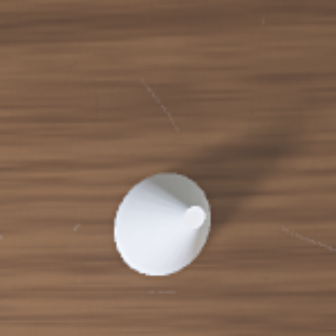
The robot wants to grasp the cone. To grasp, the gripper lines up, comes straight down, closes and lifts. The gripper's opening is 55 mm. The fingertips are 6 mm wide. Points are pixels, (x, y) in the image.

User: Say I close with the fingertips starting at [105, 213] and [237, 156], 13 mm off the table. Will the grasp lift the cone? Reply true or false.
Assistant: false
